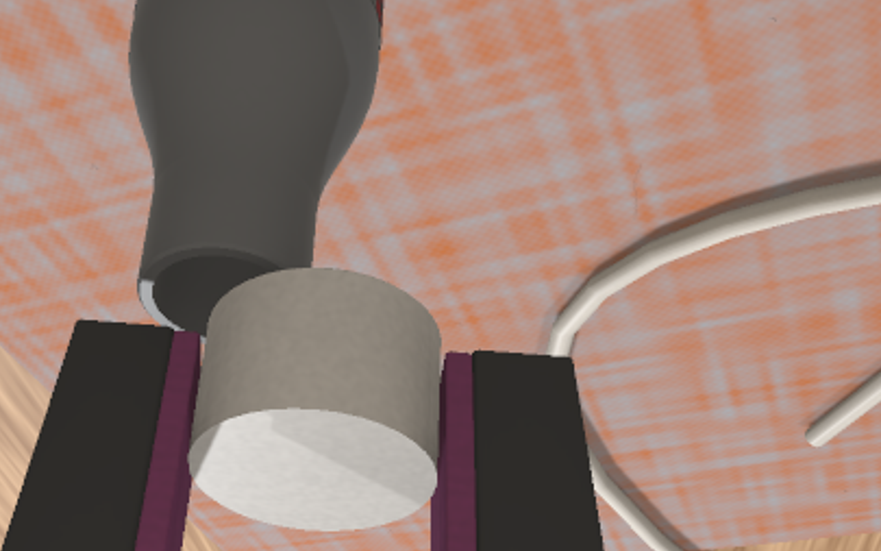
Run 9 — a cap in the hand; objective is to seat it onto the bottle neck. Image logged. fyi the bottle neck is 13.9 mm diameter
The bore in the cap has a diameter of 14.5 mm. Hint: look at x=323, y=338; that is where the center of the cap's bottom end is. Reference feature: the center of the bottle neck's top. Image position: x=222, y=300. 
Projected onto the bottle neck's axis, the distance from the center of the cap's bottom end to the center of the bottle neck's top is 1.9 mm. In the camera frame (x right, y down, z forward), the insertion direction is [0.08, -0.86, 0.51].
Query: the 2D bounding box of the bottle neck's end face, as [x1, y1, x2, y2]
[136, 245, 308, 349]

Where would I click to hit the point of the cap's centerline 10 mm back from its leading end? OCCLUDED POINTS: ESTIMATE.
x=314, y=445

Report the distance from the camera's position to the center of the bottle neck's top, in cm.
10.0 cm

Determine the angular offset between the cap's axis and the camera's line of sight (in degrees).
55

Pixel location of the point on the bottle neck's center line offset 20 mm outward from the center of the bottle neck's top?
x=192, y=523

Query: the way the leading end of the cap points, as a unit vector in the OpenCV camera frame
[0.09, -0.85, 0.52]

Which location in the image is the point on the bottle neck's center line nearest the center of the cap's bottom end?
x=219, y=319

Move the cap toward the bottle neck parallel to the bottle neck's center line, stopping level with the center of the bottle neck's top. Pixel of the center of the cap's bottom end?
x=325, y=319

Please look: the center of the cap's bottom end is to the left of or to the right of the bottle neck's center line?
Right

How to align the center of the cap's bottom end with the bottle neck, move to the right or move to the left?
Left

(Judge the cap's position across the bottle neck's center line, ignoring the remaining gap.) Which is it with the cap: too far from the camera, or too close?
Too far from the camera, 1 mm.

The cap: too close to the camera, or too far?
Too far
